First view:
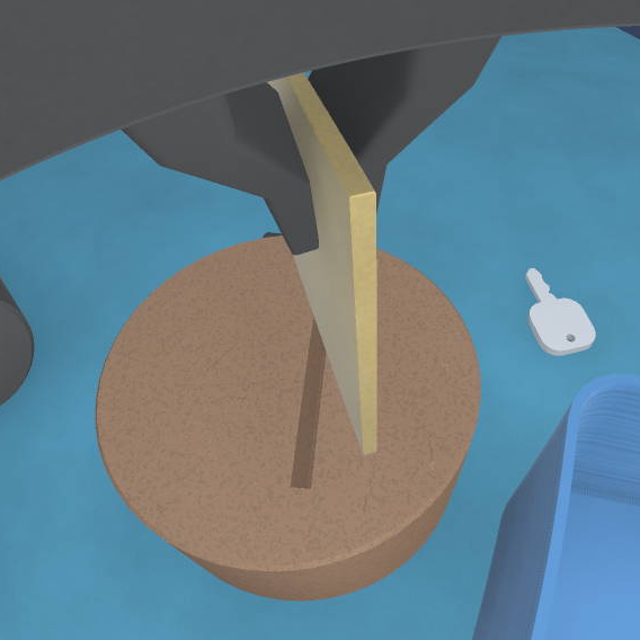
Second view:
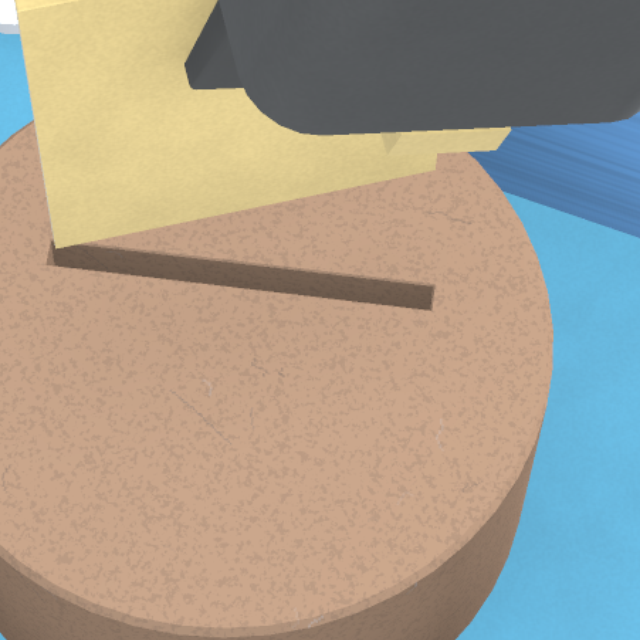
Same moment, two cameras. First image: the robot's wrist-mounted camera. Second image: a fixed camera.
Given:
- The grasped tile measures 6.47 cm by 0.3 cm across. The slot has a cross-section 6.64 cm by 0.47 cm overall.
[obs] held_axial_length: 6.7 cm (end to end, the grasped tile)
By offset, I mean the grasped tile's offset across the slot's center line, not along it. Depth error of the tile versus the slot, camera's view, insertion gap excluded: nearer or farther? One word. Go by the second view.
farther

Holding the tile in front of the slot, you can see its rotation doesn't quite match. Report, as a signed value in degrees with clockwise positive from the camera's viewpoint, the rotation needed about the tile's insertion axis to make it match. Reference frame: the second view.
+21 degrees

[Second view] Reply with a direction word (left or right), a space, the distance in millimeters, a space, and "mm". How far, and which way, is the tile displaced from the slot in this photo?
right 1.4 mm

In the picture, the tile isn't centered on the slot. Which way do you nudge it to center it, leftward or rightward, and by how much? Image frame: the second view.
Leftward, 1.4 mm
